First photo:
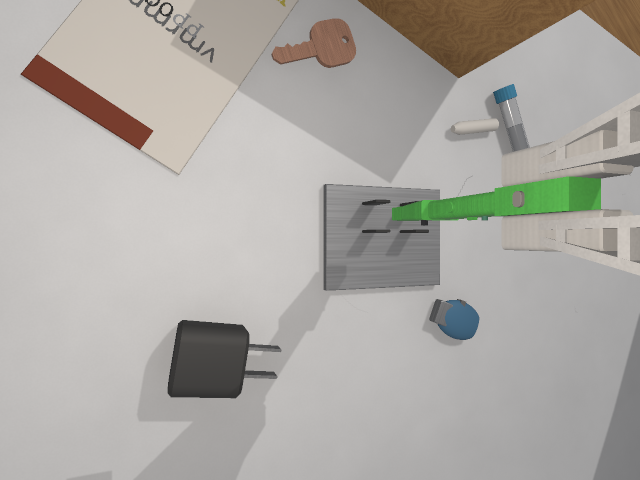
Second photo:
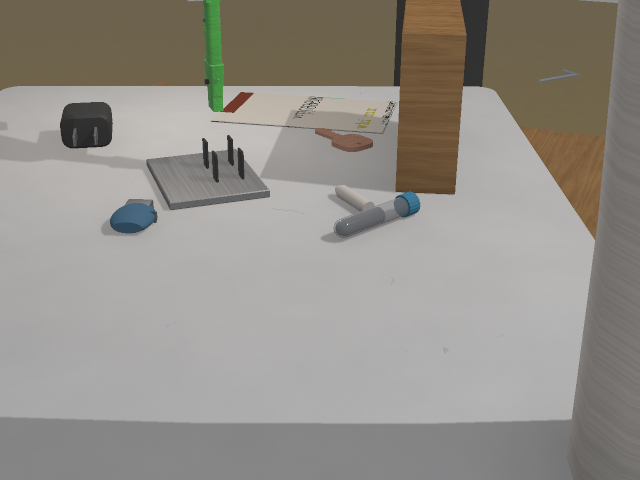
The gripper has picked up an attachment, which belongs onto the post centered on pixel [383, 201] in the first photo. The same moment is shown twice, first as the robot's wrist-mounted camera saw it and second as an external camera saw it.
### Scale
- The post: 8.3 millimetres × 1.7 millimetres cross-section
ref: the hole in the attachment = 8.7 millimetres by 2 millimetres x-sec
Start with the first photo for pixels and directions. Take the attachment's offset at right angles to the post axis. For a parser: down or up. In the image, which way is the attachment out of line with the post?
down
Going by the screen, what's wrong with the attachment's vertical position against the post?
It's low
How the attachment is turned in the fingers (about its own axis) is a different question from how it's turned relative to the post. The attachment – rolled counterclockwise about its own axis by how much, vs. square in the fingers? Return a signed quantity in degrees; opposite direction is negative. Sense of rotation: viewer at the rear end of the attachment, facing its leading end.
0.0
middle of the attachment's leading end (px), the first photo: [403, 214]
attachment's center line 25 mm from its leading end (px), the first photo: [437, 210]
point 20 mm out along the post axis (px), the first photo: [405, 197]
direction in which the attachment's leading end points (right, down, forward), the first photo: [-0.35, 0.00, 0.94]
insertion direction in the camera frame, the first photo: [-0.35, 0.00, 0.94]
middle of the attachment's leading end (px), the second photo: [215, 108]
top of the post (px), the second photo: [229, 137]
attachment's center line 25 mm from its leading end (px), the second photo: [214, 66]
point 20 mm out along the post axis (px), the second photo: [228, 104]
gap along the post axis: 18 mm
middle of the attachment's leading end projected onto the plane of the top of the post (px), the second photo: [217, 138]
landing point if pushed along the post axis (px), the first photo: [384, 216]
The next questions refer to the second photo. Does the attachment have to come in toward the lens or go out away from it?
out
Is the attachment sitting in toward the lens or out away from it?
in
